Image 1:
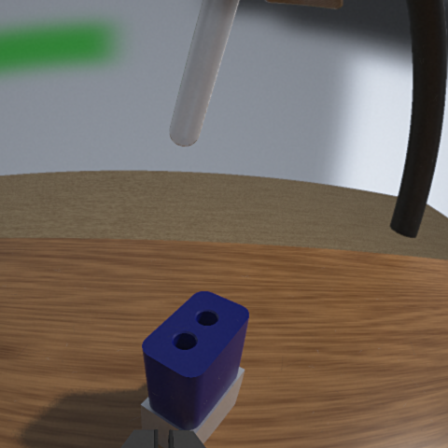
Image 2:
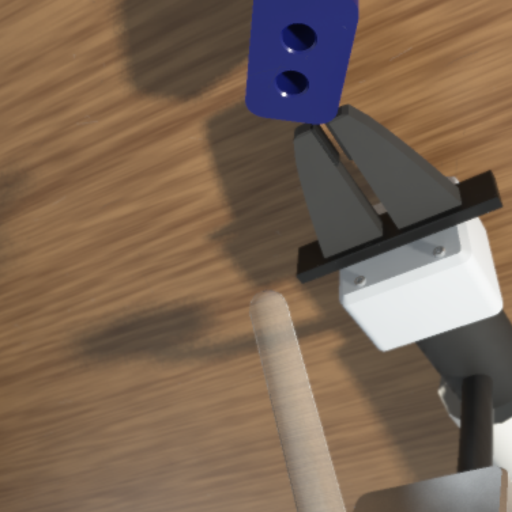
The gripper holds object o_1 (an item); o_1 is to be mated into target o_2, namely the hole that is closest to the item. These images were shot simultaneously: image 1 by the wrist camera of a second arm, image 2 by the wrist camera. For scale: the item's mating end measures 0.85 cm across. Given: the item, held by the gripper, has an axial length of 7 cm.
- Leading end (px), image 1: [180, 144]
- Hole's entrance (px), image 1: [184, 340]
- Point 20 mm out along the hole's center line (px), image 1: [184, 303]
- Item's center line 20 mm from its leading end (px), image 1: [198, 78]
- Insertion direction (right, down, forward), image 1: [0.05, 0.80, 0.60]
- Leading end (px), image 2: [264, 293]
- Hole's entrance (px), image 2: [291, 84]
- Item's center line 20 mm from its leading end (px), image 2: [284, 372]
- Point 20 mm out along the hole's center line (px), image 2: [288, 130]
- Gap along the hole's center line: 76.0 mm
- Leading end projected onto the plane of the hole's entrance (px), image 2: [284, 77]
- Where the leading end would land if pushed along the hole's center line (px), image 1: [182, 334]
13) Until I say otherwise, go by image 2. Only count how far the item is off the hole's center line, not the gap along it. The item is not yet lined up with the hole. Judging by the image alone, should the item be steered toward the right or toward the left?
Toward the right
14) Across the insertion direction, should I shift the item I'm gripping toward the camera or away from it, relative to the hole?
I should shift it away from the camera.
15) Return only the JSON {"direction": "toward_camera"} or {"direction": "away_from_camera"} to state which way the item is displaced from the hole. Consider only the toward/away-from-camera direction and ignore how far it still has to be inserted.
{"direction": "toward_camera"}
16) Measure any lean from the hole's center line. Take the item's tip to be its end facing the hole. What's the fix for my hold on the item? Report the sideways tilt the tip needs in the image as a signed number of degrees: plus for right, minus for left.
17°
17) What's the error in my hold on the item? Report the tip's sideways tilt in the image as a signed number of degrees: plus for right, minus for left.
-17°
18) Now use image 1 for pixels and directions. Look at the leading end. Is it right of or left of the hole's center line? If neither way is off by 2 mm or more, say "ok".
ok
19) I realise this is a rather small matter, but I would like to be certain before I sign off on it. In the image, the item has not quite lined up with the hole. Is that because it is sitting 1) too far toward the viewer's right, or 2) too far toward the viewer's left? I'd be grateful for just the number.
2
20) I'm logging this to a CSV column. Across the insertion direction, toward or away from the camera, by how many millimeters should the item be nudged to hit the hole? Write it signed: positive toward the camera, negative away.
3.1
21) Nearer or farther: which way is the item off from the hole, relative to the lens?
Farther
